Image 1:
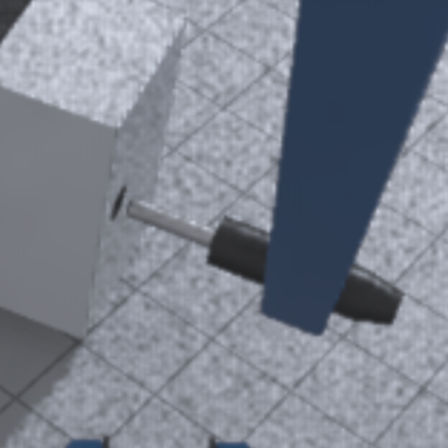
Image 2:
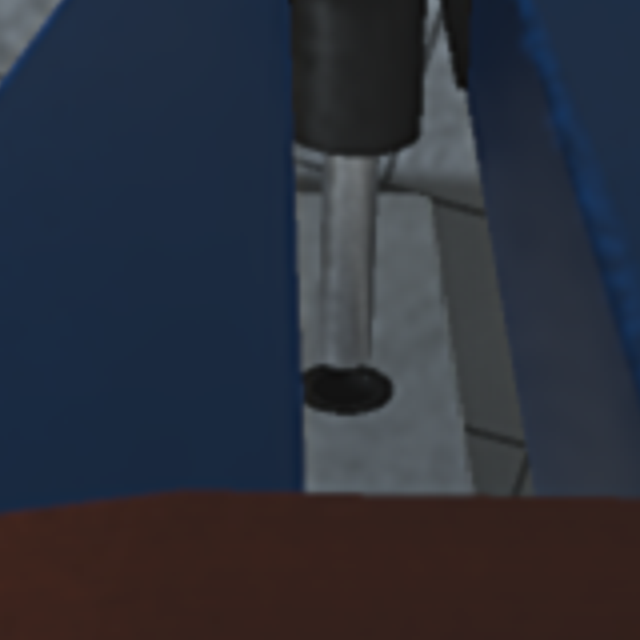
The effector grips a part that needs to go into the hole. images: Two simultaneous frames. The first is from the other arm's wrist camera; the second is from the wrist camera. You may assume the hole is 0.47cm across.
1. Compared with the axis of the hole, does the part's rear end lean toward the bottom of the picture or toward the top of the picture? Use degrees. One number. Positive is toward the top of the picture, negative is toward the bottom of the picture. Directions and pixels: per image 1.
0
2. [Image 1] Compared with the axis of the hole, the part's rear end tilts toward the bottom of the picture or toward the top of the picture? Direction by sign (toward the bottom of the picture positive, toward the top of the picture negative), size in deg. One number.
0
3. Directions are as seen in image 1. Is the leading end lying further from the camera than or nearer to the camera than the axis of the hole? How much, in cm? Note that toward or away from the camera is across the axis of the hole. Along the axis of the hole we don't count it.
0.00 cm
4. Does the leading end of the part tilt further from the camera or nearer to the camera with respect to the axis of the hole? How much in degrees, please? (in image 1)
0 deg
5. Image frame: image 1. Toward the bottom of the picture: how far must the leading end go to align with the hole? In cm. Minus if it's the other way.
0.01
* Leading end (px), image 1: (128, 206)
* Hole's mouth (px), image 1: (118, 203)
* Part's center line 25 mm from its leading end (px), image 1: (250, 253)
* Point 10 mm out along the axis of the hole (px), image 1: (166, 221)
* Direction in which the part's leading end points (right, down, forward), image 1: [-0.91, -0.36, 0.19]
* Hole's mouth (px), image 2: (343, 388)
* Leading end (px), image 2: (343, 361)
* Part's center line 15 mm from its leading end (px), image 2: (350, 166)
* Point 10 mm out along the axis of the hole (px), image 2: (347, 260)
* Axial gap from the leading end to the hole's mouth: 0.22 cm
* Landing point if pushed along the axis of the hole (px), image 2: (343, 389)
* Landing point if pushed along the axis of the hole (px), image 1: (118, 202)
